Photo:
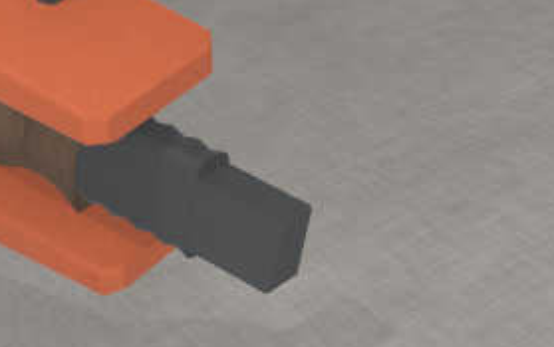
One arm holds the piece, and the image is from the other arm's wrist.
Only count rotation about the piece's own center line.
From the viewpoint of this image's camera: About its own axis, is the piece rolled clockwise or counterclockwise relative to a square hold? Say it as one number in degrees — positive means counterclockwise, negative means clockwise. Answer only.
-13
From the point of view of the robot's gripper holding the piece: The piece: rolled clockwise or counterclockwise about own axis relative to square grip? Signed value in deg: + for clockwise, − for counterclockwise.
-13
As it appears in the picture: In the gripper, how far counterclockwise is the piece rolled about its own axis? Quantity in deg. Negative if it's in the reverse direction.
-13
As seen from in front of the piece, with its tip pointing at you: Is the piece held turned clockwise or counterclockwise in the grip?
clockwise
